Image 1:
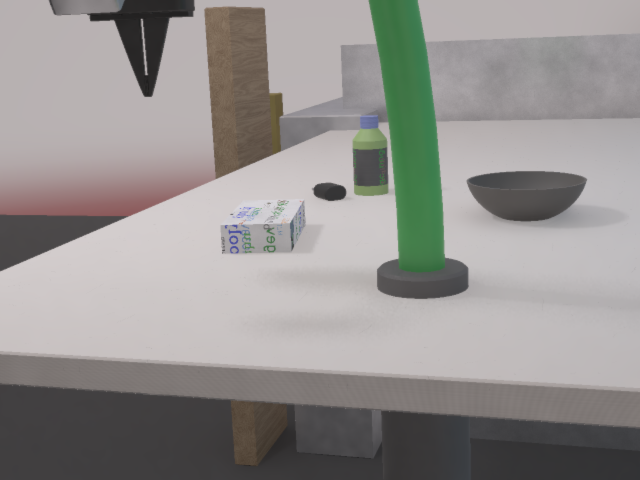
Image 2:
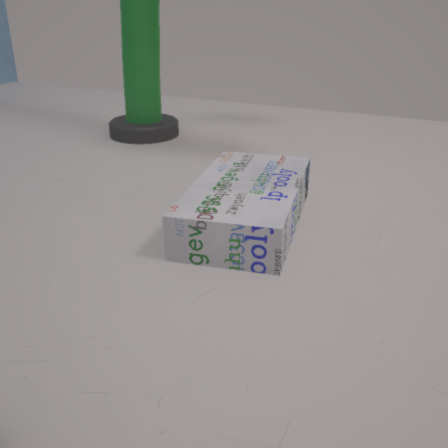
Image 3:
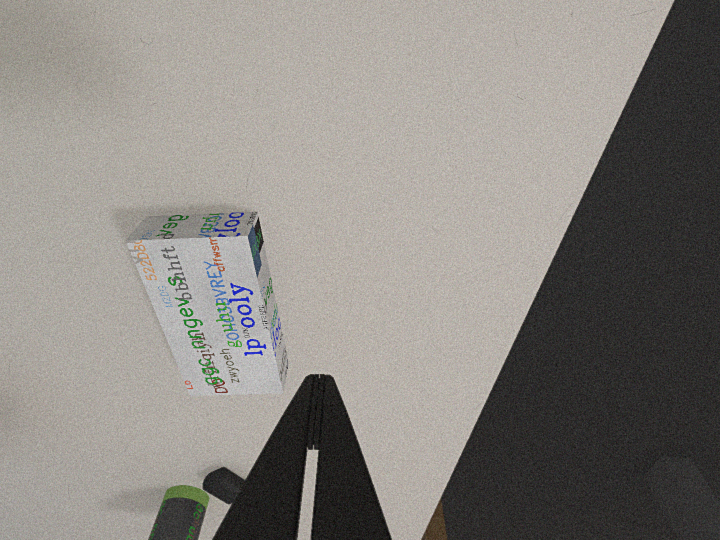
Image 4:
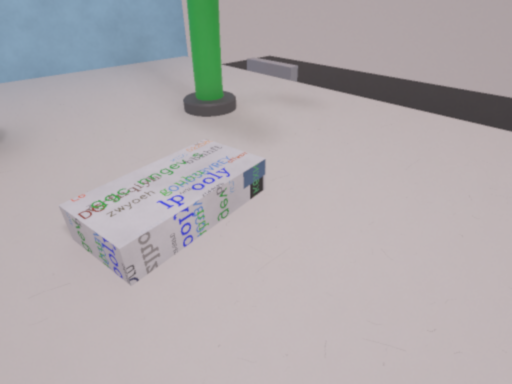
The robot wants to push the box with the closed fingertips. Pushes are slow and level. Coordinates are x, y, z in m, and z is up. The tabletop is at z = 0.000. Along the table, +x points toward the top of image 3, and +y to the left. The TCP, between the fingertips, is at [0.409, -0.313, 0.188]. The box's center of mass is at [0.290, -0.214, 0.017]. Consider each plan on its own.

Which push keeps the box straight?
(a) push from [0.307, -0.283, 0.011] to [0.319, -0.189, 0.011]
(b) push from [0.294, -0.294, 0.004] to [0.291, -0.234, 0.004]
(b)

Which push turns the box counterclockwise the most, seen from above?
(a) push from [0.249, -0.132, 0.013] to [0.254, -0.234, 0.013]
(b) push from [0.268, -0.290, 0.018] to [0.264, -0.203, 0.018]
(a)

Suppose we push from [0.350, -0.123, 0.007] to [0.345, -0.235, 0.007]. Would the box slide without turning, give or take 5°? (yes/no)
no

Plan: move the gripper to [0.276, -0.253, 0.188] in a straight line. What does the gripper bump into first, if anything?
Nothing

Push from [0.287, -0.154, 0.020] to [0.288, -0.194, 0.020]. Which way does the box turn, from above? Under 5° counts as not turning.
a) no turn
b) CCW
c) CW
a

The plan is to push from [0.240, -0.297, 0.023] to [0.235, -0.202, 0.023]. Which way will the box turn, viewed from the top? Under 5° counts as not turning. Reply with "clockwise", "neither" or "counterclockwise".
clockwise

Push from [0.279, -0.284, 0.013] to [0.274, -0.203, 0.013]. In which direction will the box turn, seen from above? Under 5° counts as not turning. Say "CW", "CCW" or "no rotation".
CW

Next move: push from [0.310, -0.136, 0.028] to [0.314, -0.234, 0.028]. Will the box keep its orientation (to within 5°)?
No.

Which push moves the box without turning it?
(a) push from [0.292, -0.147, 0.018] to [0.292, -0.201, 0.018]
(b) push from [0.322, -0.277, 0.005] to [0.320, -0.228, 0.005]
(a)
